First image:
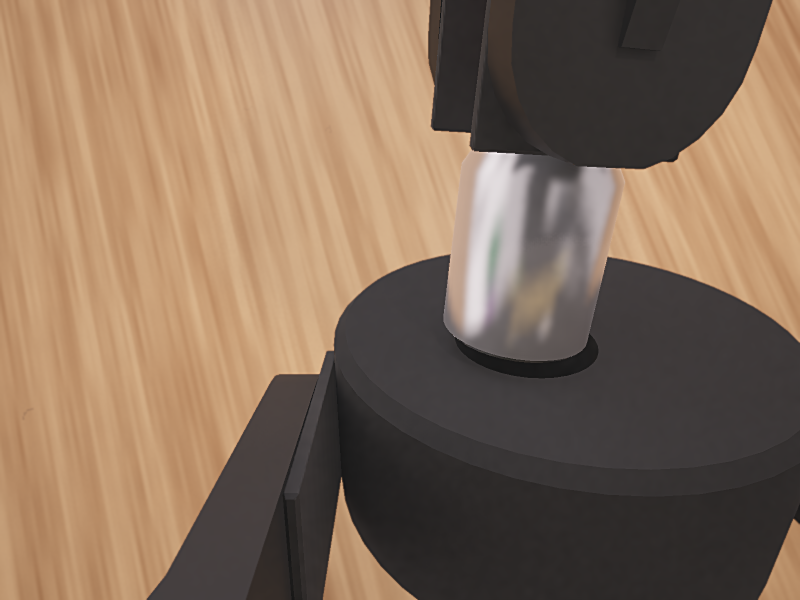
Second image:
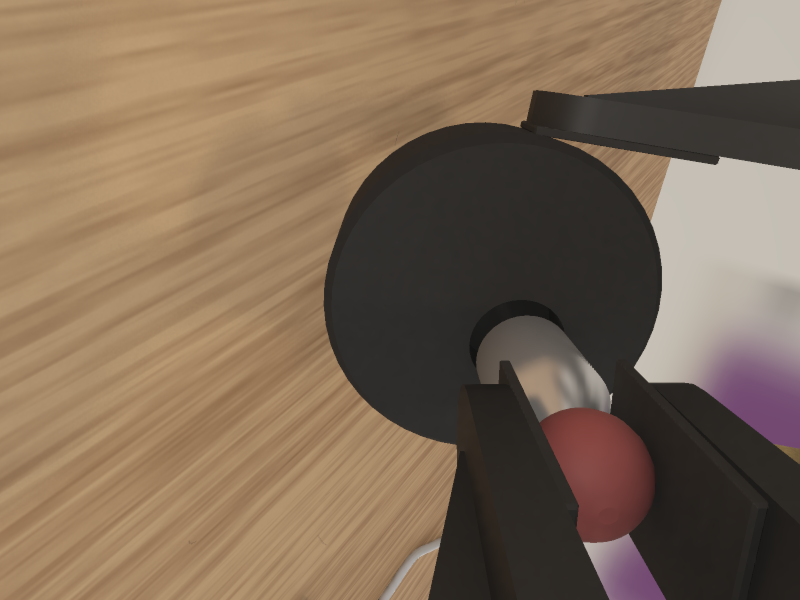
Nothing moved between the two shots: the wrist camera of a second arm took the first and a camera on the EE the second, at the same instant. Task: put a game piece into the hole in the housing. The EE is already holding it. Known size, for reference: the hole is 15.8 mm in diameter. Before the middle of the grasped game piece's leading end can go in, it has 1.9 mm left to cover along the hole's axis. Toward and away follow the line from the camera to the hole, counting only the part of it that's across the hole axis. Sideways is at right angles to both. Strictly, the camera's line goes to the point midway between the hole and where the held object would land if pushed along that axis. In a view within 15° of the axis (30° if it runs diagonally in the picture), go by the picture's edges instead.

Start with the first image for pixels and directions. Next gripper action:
Tilt the game piece's tail end 4° left and 3° toward the camera, pivoting on its leading end. Shift the game piece 1.4 mm right and 1.4 mm away from the camera. Then guide it straight in.
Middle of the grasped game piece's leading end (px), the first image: x=513, y=329
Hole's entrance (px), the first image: x=524, y=339
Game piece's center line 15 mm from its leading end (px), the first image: x=537, y=193
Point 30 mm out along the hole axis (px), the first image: x=556, y=46
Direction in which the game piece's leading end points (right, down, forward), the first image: [-0.08, 0.92, 0.39]
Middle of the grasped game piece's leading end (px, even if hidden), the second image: x=523, y=359
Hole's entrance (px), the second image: x=517, y=344
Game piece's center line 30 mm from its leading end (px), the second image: x=583, y=470
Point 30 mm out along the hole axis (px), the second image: x=575, y=464
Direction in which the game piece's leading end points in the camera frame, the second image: [0.00, -0.30, 0.96]
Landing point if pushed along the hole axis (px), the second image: x=520, y=354
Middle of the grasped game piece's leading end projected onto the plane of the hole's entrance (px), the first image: x=511, y=344
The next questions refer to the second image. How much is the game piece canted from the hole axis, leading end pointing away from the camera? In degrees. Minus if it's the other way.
5
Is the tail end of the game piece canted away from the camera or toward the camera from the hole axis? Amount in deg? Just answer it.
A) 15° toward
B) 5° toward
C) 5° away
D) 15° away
B
